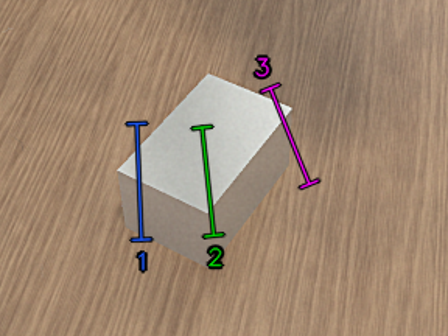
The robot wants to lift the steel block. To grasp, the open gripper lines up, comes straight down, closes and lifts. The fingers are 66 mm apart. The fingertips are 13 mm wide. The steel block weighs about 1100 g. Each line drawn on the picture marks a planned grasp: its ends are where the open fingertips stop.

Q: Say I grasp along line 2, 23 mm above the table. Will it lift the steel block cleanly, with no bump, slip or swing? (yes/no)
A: no
